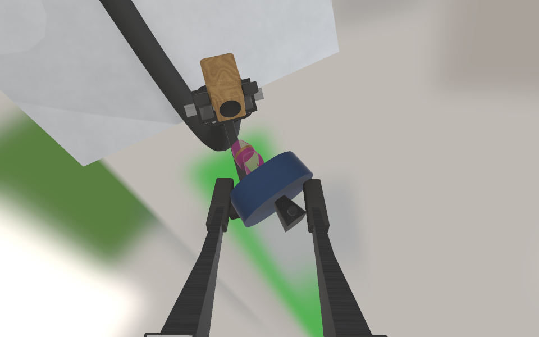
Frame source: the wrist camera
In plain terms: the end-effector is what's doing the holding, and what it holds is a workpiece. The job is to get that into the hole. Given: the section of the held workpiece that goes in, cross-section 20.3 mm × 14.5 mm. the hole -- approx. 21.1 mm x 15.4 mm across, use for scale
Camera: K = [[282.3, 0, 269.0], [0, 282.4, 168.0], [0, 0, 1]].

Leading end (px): (237, 145)
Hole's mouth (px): (230, 109)
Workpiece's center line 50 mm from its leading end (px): (282, 205)
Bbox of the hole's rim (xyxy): [219, 100, 241, 117]
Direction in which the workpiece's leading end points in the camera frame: [-0.58, -0.76, 0.28]
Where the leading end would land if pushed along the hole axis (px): (227, 110)
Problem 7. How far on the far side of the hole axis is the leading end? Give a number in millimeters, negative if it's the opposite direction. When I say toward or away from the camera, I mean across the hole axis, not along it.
0.1
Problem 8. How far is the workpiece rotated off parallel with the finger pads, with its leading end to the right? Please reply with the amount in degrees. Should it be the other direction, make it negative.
-36
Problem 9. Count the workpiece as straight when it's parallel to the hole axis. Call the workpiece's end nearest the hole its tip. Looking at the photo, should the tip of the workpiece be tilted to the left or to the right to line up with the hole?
To the right.
